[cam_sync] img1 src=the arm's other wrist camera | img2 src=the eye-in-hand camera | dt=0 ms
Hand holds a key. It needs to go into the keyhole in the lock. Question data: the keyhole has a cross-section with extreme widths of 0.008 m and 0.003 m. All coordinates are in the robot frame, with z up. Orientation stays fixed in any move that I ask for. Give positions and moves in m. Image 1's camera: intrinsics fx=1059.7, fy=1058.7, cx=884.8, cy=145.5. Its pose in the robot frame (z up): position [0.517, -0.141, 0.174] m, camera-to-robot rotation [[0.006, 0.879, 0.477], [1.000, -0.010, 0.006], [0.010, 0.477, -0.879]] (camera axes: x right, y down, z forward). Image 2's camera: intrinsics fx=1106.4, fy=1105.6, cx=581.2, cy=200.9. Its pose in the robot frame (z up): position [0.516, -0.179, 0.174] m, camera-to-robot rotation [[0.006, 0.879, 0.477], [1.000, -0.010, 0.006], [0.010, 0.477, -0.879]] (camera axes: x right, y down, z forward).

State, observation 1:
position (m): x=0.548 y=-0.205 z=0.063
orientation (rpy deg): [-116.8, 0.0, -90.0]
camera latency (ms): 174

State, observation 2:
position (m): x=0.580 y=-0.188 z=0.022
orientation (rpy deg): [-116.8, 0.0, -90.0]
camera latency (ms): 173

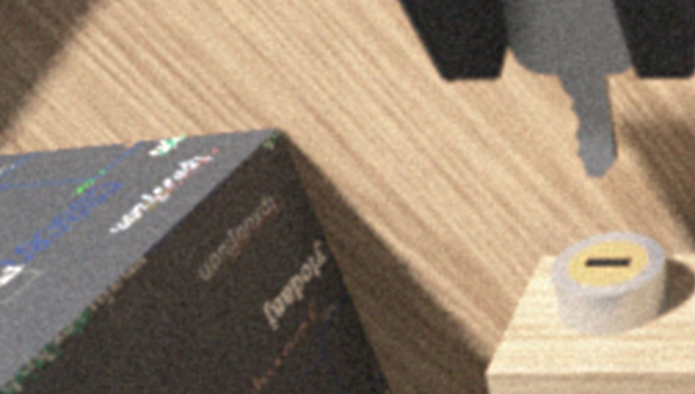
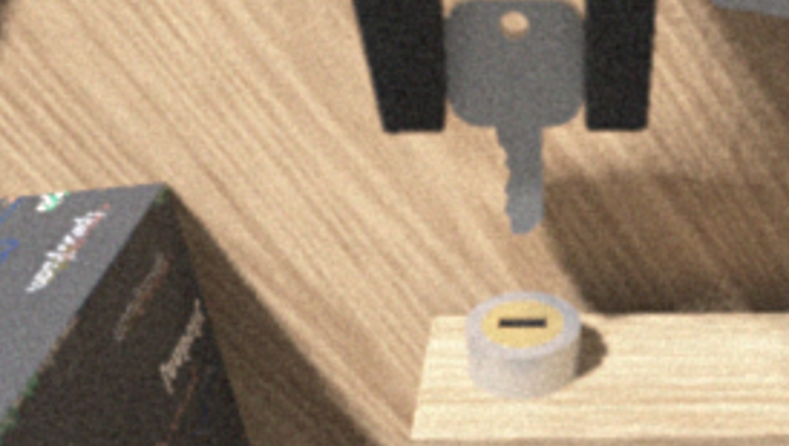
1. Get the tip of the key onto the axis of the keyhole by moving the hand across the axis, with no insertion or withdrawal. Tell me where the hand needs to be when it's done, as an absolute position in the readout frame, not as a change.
x=0.580 y=-0.188 z=0.023

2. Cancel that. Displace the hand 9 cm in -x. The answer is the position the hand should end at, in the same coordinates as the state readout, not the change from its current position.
x=0.490 y=-0.188 z=0.022

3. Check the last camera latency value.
173 ms

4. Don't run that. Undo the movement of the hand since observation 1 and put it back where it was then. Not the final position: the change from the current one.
x=-0.032 y=-0.017 z=0.041
